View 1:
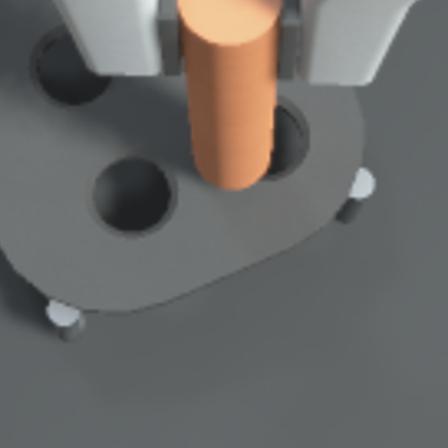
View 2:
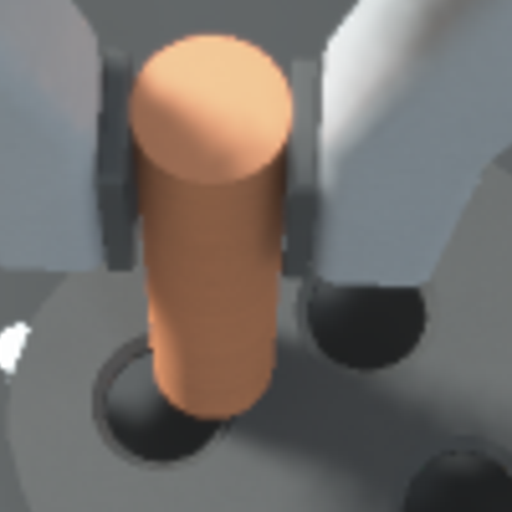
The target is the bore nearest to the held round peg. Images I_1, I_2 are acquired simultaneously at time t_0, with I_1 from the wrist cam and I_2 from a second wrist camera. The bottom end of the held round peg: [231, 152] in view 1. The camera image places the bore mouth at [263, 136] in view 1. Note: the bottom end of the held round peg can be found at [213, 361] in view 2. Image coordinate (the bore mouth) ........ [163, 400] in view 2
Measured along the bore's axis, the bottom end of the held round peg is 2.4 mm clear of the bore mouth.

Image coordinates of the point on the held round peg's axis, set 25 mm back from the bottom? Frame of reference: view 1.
[231, 101]

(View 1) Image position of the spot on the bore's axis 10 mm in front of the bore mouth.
[268, 117]

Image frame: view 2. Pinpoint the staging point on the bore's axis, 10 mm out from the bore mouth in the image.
[155, 371]

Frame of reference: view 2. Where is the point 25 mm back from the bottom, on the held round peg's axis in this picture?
[212, 279]

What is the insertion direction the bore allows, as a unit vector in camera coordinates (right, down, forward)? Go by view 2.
[0.11, 0.19, 0.98]

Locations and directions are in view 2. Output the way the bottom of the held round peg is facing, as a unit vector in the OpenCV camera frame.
[0.06, 0.18, 0.98]

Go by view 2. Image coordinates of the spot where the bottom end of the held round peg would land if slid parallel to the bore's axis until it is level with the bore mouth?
[214, 368]

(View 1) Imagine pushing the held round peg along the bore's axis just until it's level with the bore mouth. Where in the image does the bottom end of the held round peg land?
[231, 156]

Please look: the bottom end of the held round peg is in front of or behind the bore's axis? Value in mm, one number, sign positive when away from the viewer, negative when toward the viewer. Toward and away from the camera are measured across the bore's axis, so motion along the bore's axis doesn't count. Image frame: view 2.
2.1

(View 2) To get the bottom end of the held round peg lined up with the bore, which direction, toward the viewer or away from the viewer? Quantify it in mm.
Toward, 2.1 mm

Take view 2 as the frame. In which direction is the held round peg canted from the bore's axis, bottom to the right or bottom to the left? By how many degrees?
Left, 2.9°

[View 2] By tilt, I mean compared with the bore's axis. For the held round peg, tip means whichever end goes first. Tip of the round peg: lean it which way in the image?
Right
